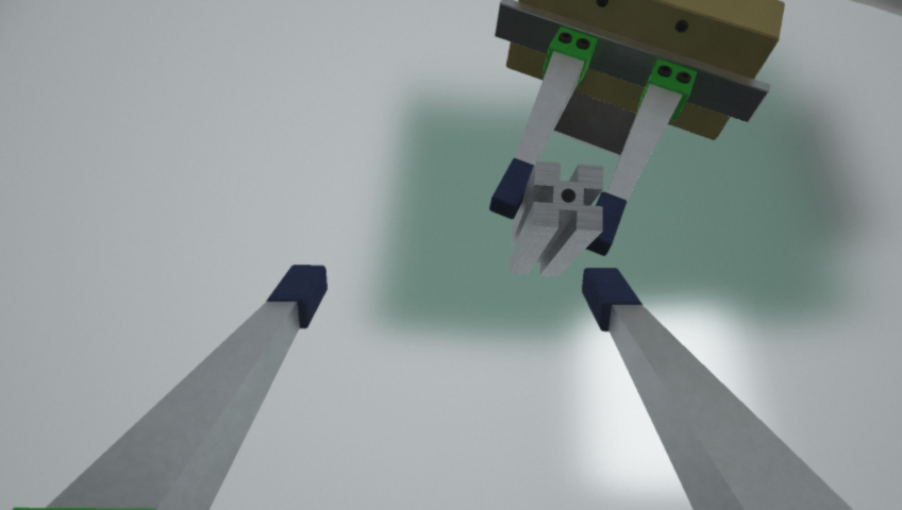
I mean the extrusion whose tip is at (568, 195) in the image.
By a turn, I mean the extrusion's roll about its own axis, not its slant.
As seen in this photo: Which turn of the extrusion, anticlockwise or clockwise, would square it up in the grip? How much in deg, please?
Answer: 20 degrees clockwise
